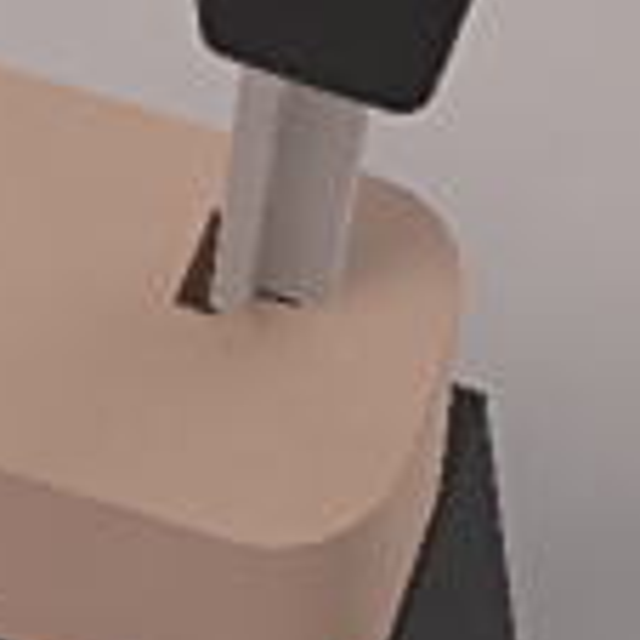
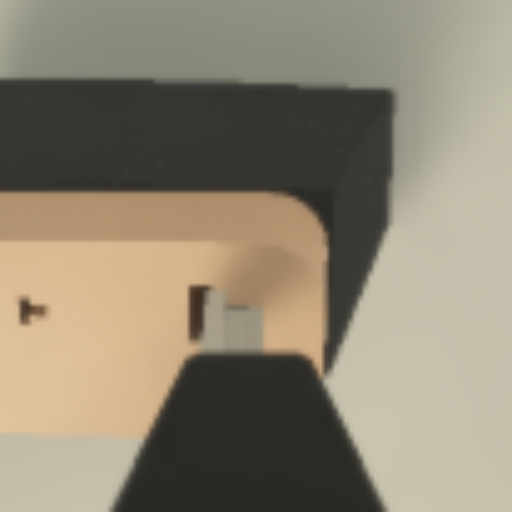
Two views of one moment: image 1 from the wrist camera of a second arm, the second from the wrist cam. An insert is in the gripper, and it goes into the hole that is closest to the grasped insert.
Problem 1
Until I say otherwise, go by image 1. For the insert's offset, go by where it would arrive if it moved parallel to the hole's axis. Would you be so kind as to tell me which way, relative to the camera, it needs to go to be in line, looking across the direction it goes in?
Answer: Away from the camera
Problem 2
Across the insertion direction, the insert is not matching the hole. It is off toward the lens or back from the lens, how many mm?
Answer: Toward the lens, 0.8 mm.
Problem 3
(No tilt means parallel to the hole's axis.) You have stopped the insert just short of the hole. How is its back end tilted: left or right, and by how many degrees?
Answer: Right, 4°
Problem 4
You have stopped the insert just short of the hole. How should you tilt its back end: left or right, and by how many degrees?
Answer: Left, 4°
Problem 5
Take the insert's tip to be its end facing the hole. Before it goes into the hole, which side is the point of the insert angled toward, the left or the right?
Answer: It's angled toward the left.
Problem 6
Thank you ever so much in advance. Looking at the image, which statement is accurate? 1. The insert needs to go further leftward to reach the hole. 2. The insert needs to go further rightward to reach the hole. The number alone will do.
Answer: 1
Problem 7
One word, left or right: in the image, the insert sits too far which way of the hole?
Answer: right
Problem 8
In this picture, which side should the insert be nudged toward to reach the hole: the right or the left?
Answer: It should be nudged toward the left.
